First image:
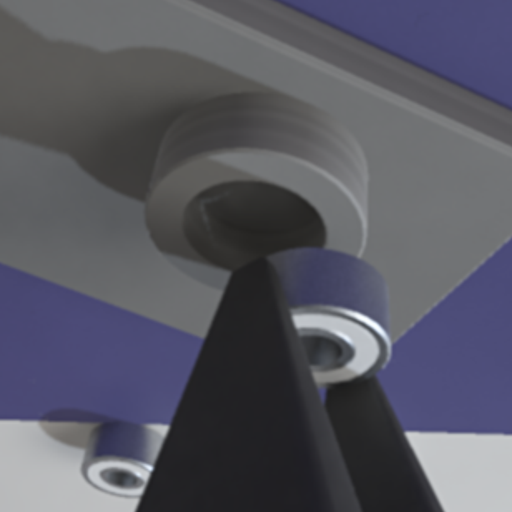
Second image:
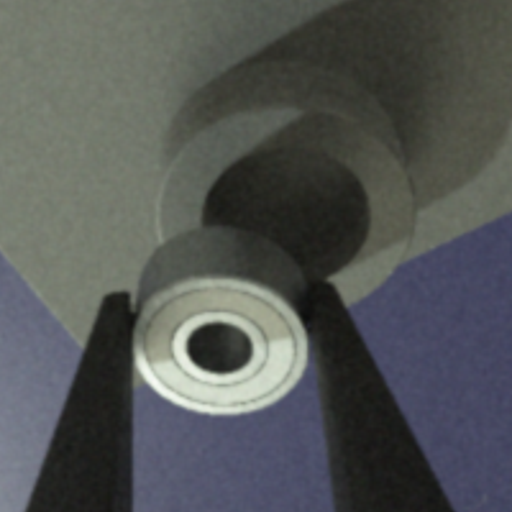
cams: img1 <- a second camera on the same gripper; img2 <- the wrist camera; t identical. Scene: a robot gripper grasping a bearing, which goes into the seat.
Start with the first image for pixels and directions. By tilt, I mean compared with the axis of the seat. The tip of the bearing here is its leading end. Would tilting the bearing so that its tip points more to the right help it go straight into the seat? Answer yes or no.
yes

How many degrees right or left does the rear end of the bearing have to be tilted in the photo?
2.2° left.

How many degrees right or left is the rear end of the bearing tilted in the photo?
2.2° right.

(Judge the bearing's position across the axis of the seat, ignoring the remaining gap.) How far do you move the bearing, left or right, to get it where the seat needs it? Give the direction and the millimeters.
9 mm left

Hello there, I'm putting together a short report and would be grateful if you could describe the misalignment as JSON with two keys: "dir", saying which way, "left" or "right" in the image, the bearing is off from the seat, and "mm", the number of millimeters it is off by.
{"dir": "right", "mm": 9}

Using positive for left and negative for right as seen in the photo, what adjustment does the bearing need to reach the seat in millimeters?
+9 mm

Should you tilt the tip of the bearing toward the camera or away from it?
away

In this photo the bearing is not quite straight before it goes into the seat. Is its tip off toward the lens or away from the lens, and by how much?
Toward the lens, 2.2°

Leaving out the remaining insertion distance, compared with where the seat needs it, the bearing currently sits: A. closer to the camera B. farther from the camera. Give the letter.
B

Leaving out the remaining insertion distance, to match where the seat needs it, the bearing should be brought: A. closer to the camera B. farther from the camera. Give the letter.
A

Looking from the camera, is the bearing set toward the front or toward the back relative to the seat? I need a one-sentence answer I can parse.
It is set toward the back.
